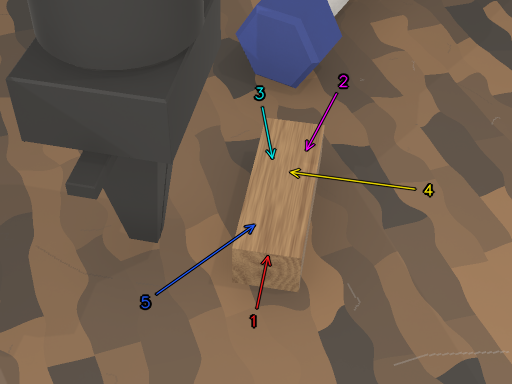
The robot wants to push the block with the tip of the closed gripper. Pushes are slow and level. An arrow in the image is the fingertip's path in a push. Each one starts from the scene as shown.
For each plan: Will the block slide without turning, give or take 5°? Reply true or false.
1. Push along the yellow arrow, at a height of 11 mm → false
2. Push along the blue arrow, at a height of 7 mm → false
